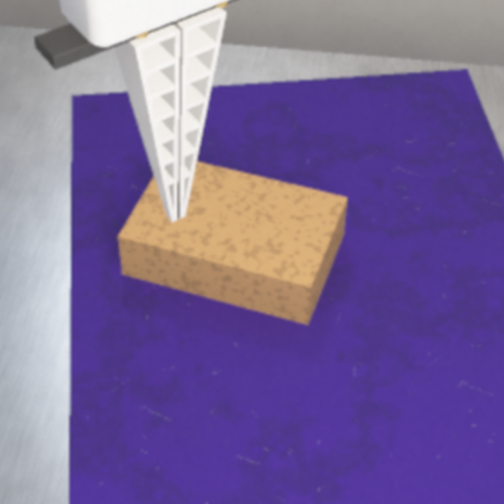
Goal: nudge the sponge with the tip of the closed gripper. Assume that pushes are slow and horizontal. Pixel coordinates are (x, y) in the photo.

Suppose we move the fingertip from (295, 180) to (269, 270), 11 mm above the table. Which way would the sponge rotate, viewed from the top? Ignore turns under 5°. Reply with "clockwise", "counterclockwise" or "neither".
clockwise
